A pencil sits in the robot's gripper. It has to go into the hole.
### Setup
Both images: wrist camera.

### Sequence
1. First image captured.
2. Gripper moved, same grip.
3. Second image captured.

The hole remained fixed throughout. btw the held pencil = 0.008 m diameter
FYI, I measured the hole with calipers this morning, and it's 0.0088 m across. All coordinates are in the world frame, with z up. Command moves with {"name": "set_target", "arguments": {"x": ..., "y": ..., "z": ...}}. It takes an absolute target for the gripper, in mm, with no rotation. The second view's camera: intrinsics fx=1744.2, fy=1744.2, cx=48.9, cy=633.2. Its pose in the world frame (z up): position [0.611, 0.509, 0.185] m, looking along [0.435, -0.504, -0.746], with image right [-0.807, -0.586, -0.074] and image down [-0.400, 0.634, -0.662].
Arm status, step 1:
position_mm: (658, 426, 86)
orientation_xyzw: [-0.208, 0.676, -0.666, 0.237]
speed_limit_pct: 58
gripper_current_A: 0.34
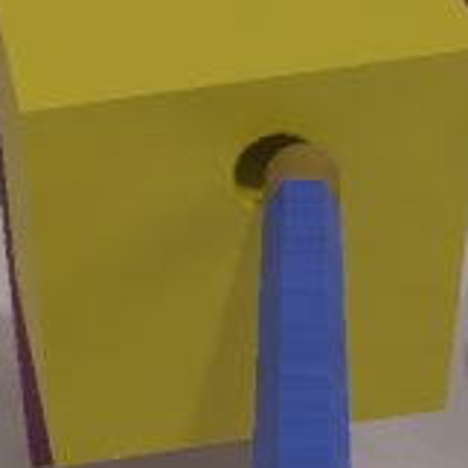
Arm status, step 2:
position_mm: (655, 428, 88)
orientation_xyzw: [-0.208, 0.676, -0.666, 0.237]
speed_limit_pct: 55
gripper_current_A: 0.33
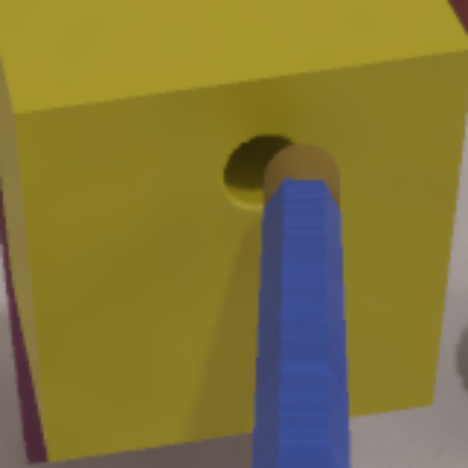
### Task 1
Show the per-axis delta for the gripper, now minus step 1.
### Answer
(-3, 2, 2)
